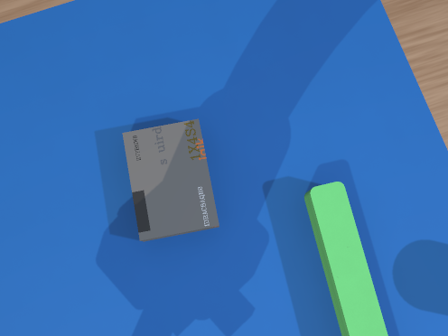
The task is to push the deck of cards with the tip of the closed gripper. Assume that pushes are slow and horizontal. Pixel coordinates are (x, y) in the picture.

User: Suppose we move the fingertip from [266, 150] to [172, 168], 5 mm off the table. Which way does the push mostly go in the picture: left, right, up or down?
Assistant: left

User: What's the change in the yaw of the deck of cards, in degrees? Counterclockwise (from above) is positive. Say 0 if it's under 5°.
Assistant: 32
